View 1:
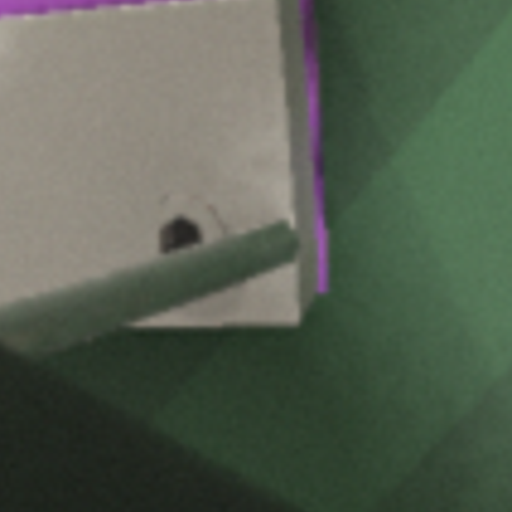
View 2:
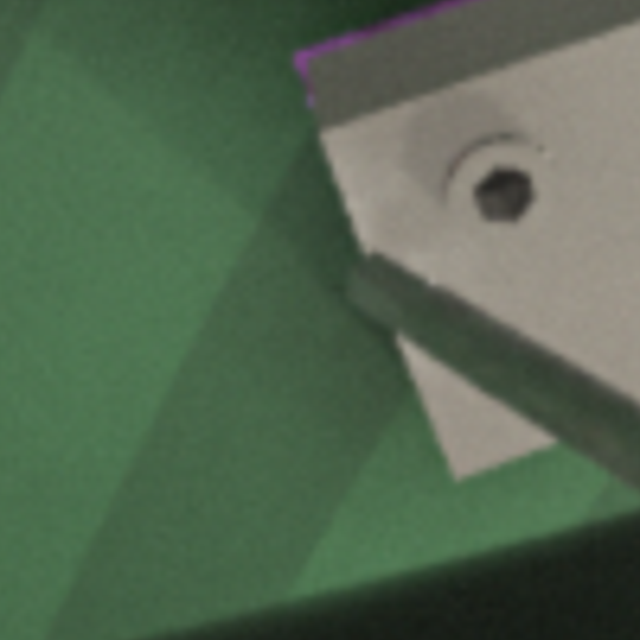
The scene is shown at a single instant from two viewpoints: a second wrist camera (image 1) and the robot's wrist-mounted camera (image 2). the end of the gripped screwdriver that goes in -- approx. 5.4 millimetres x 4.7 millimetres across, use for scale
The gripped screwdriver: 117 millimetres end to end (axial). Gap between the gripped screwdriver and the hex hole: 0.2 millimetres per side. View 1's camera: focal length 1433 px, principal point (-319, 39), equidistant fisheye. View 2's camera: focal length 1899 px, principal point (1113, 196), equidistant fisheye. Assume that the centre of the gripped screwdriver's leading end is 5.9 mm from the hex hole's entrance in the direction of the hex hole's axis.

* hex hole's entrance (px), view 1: (180, 240)
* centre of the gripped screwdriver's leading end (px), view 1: (281, 241)
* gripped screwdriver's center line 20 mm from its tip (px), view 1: (178, 278)
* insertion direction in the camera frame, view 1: [0.54, -0.07, 0.84]
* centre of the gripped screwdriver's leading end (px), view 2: (372, 280)
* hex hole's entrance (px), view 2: (504, 195)
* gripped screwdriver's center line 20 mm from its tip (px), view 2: (494, 357)
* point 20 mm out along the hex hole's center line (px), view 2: (547, 298)
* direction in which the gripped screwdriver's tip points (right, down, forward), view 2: [-0.75, -0.26, 0.61]
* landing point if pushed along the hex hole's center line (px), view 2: (365, 250)
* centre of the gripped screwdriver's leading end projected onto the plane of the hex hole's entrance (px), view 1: (289, 231)

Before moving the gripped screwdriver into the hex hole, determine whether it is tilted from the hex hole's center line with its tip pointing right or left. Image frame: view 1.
right

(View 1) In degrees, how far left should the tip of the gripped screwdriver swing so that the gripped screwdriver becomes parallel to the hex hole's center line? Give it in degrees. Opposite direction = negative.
22

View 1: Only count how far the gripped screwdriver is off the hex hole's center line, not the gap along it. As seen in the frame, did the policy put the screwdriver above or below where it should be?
Above

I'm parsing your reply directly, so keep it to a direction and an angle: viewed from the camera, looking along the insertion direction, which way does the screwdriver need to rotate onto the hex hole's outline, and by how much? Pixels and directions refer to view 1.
counterclockwise 20°

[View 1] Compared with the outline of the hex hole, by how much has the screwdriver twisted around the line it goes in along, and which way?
Clockwise, 20°.
